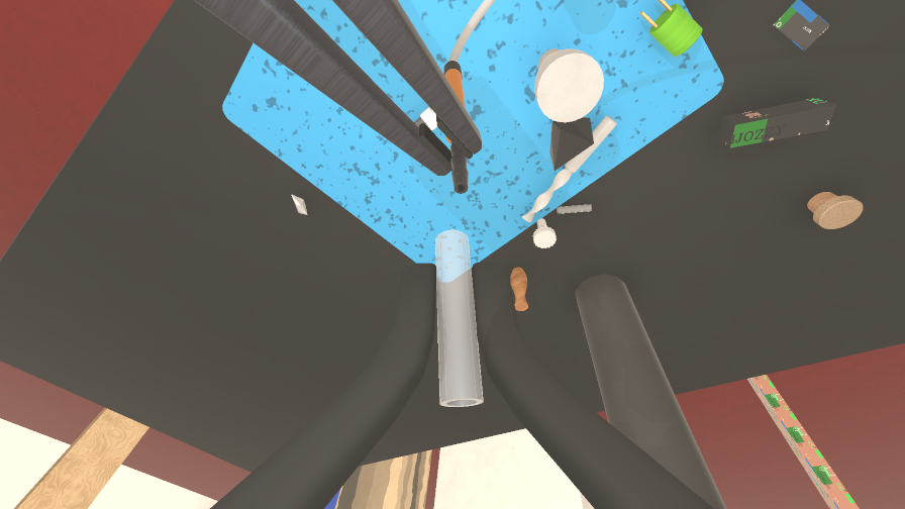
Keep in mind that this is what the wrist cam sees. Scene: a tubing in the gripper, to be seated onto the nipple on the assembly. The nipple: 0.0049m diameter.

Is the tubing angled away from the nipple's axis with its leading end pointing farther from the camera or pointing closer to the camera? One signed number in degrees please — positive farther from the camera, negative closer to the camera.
-10.5
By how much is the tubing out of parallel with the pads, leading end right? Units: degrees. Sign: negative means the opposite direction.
-2.4
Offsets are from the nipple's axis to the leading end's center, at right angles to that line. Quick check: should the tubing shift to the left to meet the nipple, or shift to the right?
It should shift to the right.
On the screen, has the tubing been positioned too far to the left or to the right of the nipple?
It has been positioned too far to the left.
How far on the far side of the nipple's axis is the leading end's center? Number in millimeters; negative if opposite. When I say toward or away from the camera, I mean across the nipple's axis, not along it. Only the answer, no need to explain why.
-1.0
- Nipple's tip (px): (461, 188)
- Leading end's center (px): (451, 239)
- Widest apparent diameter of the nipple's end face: 14 px
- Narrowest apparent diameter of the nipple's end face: 11 px
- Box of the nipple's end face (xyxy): [454, 182, 467, 193]
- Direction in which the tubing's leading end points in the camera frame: [-0.05, -0.83, 0.55]
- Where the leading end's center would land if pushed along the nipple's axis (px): (449, 185)
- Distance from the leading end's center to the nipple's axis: 3.2 mm
